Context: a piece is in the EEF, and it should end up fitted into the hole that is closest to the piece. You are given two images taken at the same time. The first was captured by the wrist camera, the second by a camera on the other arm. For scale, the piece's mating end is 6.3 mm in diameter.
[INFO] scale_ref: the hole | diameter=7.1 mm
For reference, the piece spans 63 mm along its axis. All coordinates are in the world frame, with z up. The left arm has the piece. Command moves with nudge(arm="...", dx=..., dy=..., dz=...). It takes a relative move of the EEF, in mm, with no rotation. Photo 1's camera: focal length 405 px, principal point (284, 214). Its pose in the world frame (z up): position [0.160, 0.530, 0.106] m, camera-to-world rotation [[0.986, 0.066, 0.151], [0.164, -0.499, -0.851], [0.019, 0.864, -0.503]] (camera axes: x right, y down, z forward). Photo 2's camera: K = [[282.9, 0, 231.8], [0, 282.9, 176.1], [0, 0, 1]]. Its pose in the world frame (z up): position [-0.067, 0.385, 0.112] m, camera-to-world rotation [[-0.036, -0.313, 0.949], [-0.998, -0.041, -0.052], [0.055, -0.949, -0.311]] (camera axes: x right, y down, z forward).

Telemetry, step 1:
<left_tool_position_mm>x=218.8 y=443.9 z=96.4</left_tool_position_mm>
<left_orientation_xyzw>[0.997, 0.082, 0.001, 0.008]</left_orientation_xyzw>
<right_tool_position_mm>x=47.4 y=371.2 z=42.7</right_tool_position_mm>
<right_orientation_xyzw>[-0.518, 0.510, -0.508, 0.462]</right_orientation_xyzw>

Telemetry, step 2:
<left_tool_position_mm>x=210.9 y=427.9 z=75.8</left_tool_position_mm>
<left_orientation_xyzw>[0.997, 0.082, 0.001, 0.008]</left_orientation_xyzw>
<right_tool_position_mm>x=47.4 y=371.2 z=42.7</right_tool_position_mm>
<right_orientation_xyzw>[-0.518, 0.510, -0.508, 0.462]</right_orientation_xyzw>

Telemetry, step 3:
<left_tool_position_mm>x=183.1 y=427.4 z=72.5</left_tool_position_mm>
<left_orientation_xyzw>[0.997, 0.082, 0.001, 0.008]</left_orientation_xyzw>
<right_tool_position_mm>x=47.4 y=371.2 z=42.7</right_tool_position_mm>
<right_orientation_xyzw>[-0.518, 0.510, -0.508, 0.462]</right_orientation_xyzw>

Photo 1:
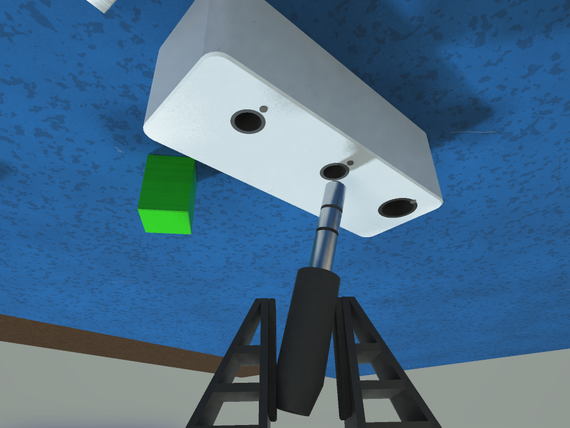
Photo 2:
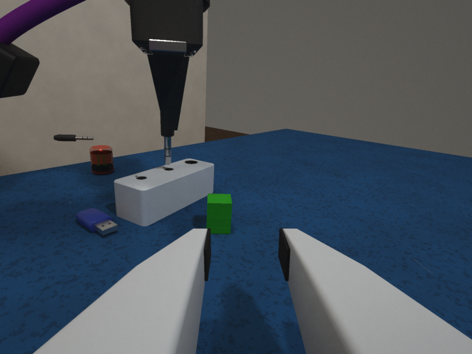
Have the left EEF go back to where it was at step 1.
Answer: nudge(arm="left", dx=35.7, dy=16.5, dz=23.9)
